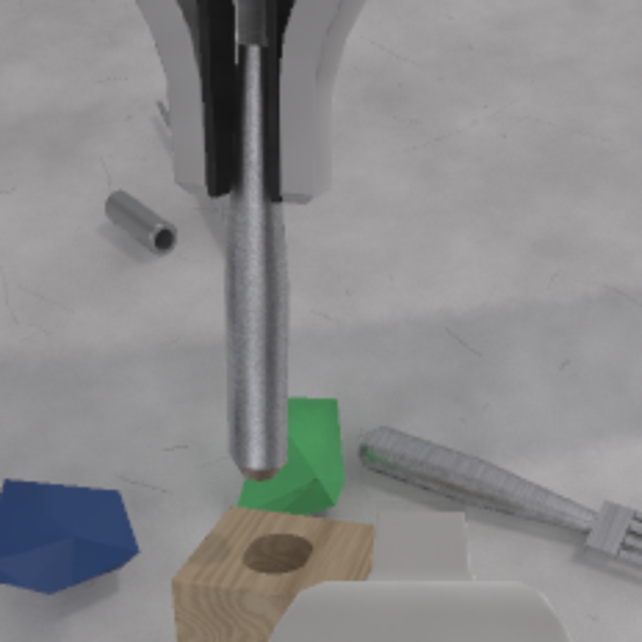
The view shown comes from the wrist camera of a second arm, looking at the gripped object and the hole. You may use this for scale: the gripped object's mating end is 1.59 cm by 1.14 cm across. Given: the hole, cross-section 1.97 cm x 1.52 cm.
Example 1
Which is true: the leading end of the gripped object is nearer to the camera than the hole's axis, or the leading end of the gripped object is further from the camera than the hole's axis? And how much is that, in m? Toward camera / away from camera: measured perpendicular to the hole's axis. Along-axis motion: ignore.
0.0039 m nearer

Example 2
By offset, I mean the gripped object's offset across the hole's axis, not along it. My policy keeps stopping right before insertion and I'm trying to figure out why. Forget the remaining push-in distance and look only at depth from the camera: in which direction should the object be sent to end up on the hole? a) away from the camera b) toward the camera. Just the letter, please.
a

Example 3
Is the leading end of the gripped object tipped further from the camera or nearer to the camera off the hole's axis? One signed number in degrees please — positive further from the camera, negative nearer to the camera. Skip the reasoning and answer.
-1.5

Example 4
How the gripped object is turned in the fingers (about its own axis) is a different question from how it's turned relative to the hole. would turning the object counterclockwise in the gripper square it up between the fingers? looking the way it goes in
no

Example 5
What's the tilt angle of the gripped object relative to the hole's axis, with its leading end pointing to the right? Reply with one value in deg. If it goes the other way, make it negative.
-1.5

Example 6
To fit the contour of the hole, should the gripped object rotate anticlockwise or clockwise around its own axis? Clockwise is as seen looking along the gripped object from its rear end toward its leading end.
Clockwise

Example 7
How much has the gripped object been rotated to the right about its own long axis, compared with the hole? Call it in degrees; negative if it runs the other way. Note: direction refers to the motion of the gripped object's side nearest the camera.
31.5

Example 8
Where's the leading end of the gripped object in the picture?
[257, 472]

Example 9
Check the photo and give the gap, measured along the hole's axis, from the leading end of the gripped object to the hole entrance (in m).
0.0223

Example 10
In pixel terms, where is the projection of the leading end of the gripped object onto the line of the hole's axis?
[275, 465]

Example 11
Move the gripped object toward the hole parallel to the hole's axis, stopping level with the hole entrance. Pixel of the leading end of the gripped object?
[260, 561]
